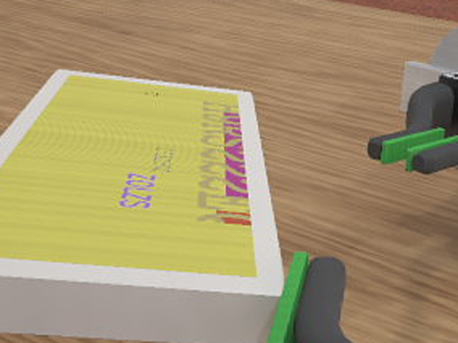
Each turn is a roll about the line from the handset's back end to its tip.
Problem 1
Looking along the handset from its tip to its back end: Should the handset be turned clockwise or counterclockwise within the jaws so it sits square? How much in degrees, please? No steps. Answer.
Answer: 9.9° clockwise
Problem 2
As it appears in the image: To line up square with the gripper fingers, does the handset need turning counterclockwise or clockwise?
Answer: counterclockwise
